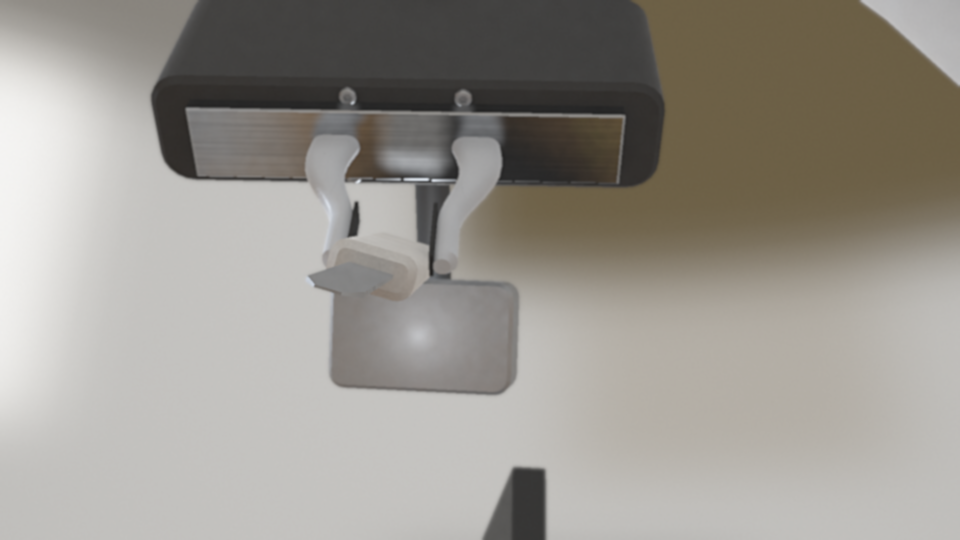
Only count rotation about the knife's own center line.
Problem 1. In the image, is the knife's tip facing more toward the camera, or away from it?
toward

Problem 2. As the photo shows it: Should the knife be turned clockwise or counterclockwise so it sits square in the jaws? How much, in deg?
15° counterclockwise

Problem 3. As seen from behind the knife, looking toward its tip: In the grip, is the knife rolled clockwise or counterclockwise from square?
counterclockwise
